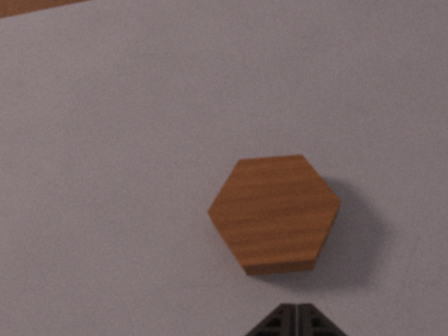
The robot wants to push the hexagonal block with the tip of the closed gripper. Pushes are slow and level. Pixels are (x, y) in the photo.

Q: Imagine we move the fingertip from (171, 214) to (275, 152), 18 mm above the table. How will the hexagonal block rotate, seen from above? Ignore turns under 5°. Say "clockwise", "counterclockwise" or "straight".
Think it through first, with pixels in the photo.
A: In the photo, it goes mostly right.
The center of mass is at (275, 213).
The push's line passes above the center of mass.
Pushing right, above the center of mass, turns it clockwise.
Answer: clockwise
